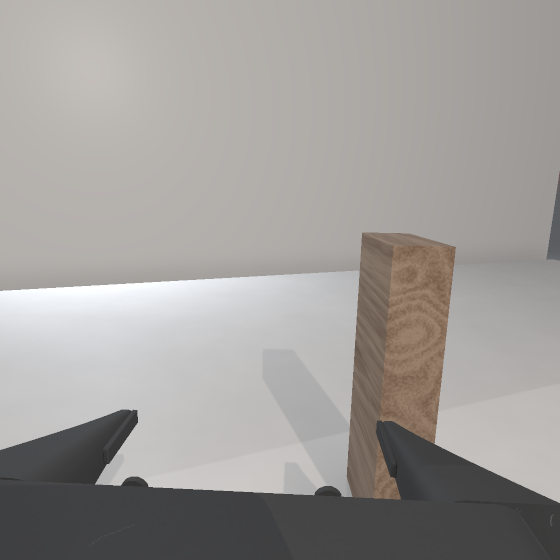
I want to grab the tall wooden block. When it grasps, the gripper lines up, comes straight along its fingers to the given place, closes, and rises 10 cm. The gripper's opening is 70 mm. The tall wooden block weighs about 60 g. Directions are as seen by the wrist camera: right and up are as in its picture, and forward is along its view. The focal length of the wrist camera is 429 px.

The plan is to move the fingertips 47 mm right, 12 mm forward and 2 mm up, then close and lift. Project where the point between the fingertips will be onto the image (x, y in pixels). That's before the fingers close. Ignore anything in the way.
(404, 401)

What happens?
The fingers miss it, and close on air.

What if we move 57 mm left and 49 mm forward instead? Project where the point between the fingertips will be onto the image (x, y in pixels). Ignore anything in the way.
(122, 381)

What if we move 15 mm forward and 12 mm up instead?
(258, 368)
